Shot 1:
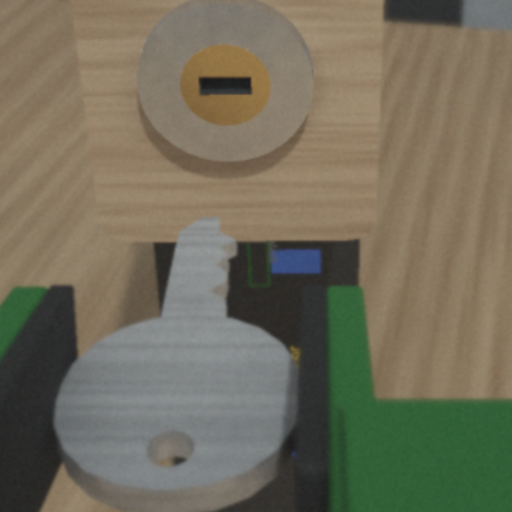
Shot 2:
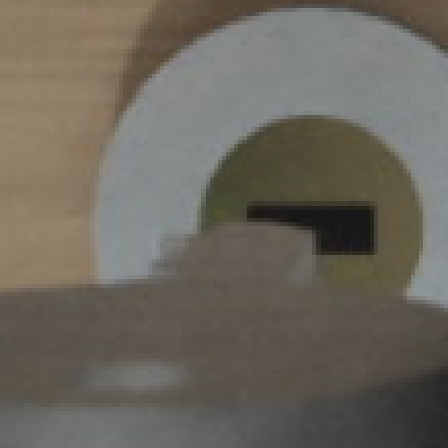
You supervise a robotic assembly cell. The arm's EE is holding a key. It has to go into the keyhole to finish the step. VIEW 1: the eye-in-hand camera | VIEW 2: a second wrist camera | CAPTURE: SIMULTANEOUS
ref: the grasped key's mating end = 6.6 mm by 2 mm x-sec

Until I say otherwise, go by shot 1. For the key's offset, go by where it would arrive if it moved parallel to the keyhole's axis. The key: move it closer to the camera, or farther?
Closer
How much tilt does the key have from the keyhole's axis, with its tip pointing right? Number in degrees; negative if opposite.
1
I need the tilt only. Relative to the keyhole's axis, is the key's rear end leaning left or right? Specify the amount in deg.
Left, 1°
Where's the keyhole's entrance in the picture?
(225, 85)
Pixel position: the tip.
(211, 224)
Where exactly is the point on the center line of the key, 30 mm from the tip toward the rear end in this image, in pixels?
(179, 414)
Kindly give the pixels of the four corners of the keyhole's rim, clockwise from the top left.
(198, 76), (251, 76), (252, 94), (199, 94)
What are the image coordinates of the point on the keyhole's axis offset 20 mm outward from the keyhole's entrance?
(214, 158)
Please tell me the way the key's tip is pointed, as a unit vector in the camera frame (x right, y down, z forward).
[0.00, -0.49, 0.87]
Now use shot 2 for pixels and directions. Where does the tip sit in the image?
(246, 245)
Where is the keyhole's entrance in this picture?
(311, 228)
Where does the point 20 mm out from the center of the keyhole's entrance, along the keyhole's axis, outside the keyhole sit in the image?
(270, 292)
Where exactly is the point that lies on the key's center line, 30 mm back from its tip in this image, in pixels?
(151, 388)
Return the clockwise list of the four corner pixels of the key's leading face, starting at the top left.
(224, 221), (268, 221), (268, 268), (224, 268)
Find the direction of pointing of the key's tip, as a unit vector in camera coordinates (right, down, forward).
[0.00, 0.02, 1.00]
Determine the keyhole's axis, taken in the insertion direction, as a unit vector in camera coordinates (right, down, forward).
[0.02, 0.02, 1.00]
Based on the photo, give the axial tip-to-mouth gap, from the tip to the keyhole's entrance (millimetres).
29 mm
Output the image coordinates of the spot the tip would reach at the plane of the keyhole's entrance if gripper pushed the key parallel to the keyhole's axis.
(309, 162)
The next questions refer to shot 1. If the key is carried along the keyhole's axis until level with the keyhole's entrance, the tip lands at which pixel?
(227, 109)
